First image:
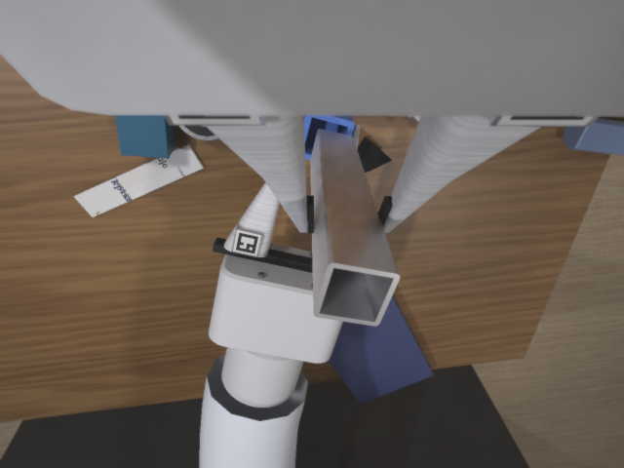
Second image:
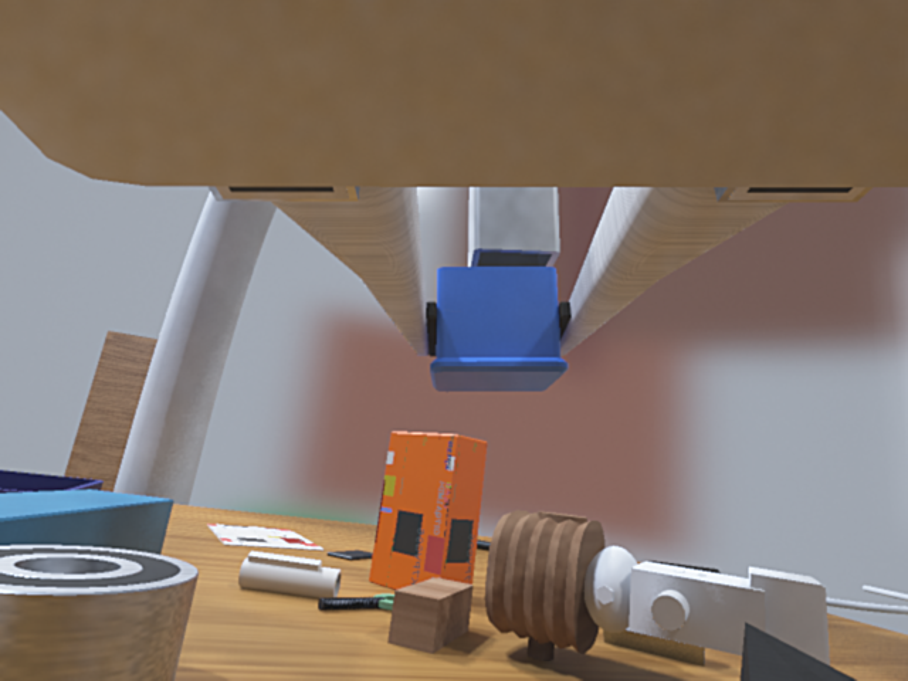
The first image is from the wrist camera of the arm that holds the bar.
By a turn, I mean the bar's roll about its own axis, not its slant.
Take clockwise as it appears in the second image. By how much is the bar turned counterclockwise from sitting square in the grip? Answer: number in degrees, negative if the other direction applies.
13

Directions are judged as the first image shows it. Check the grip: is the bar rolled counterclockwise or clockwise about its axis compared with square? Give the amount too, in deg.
clockwise, 13 degrees

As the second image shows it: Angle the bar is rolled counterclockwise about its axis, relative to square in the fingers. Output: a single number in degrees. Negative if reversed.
13
